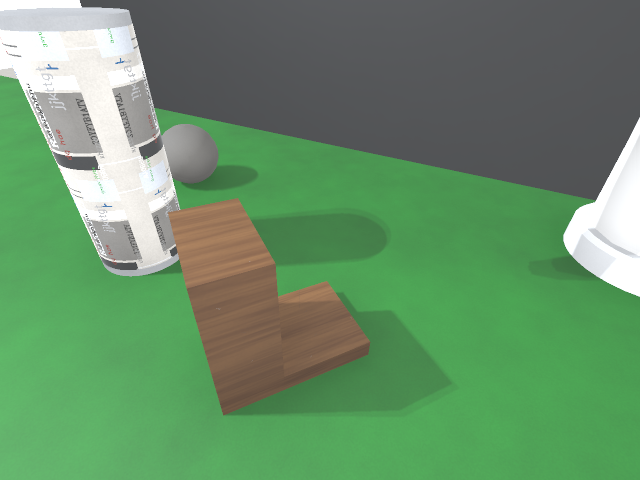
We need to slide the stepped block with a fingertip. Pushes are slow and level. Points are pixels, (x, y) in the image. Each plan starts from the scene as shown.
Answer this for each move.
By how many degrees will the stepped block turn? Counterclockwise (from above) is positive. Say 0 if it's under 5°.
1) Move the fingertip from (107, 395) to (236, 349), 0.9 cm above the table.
0
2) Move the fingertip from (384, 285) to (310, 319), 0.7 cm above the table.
0
